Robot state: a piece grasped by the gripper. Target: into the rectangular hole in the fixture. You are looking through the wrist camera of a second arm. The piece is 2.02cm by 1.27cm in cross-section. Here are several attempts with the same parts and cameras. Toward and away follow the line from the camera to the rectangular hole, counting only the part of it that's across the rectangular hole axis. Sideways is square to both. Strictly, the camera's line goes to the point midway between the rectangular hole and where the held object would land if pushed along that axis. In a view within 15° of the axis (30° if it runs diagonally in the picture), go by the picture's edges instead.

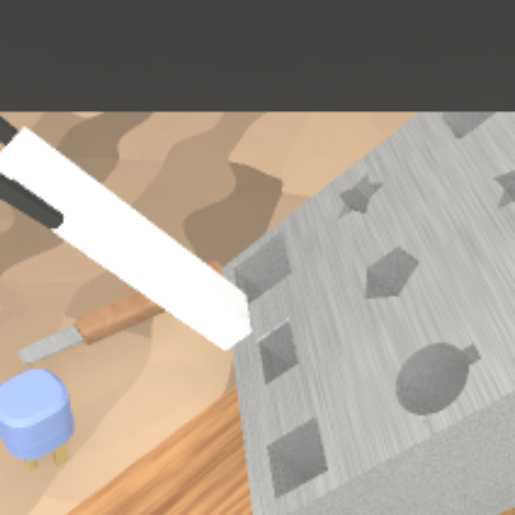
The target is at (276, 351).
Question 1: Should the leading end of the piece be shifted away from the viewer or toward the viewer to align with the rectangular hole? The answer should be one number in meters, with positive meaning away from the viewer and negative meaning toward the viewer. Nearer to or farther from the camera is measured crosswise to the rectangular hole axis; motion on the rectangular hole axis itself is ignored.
0.0000
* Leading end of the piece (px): (236, 322)

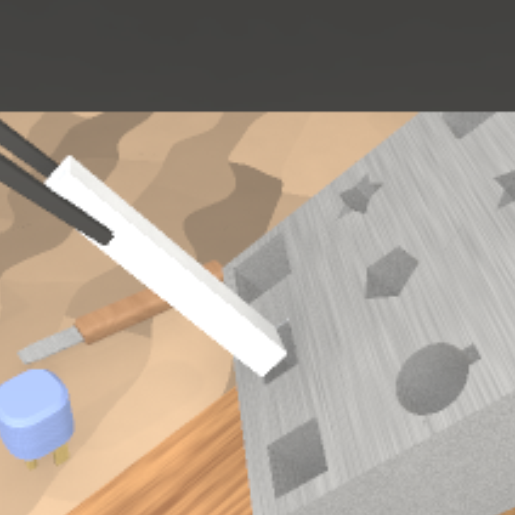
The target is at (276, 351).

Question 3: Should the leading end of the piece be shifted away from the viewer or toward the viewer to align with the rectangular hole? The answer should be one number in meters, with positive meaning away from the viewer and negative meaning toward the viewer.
0.0032
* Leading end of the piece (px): (269, 351)

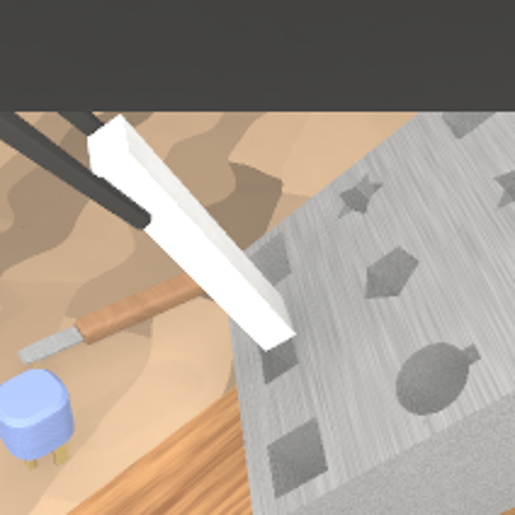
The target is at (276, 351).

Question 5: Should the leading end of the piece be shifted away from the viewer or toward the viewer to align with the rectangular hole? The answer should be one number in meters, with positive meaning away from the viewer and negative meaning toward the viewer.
0.0005
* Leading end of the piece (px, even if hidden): (274, 323)

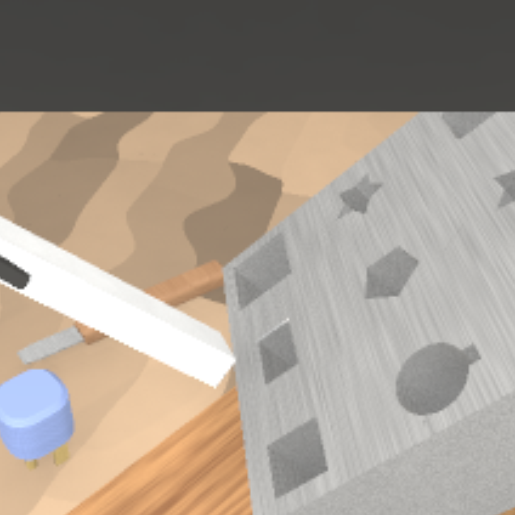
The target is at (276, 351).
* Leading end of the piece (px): (218, 359)

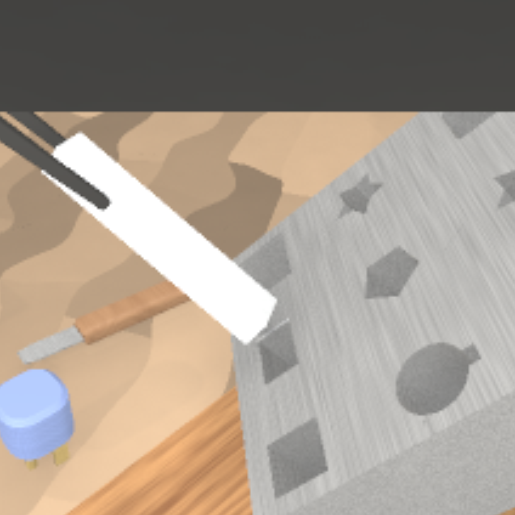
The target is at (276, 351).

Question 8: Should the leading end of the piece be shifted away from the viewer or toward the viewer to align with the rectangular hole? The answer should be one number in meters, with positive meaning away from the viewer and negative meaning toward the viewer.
-0.0106
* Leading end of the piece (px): (262, 322)

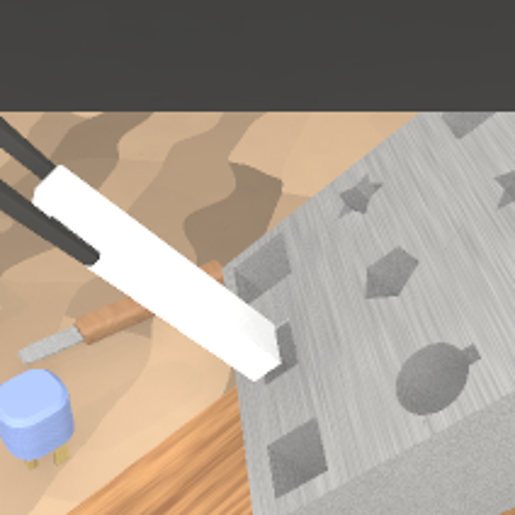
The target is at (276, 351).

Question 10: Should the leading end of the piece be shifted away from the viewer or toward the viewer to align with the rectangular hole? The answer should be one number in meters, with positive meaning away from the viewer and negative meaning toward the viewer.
0.0052
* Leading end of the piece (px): (265, 353)

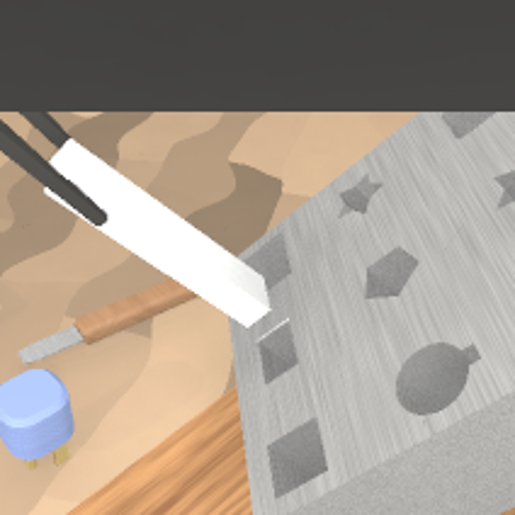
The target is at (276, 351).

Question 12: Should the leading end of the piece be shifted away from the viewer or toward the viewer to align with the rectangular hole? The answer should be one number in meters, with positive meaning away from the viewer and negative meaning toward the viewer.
-0.0295
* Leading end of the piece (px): (256, 302)

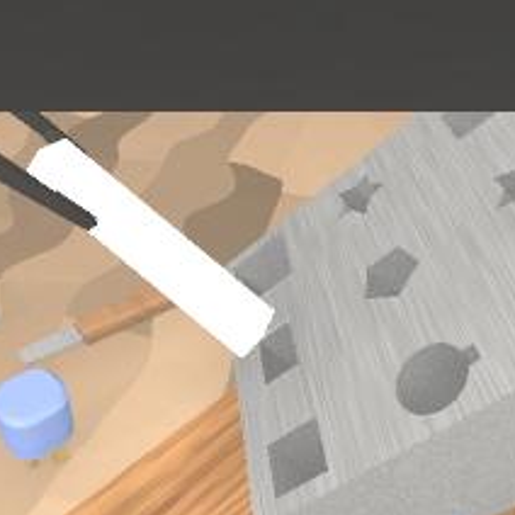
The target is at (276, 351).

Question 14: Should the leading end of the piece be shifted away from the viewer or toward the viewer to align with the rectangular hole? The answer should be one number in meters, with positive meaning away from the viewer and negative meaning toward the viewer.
0.0058
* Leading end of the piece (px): (259, 334)
